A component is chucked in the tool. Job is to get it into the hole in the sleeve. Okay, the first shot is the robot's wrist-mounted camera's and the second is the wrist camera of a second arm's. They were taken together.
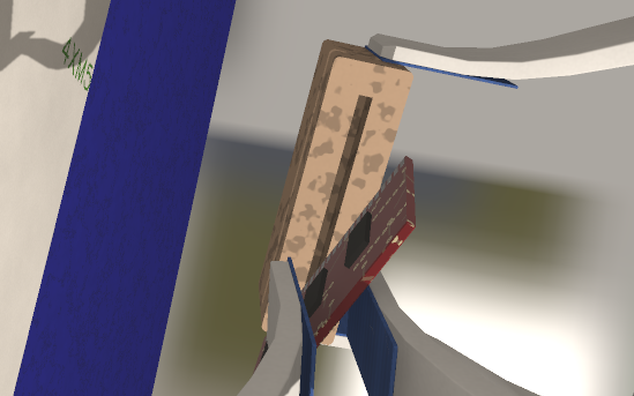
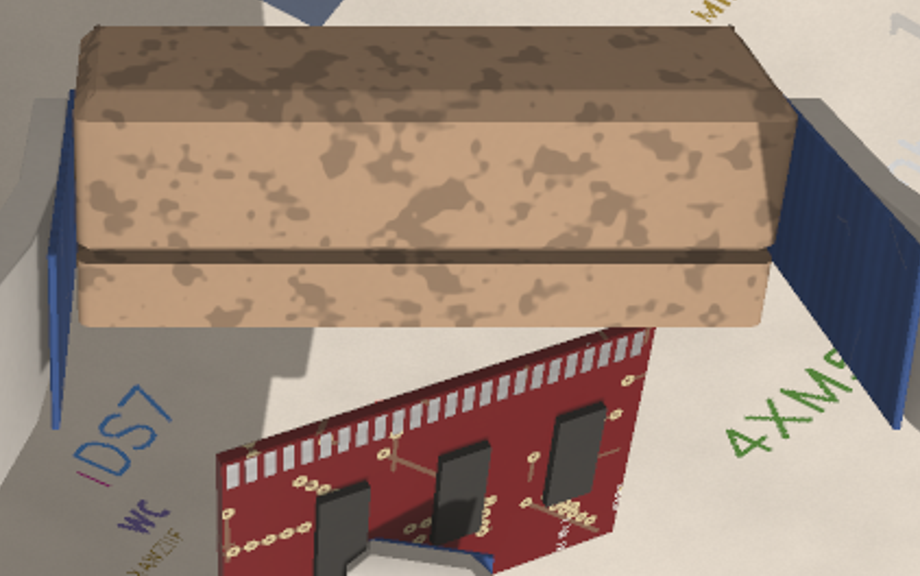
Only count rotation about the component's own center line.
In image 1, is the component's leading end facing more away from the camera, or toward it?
Away

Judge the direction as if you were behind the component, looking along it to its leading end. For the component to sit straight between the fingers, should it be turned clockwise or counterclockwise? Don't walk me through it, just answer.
Counterclockwise

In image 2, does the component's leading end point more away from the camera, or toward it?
Toward
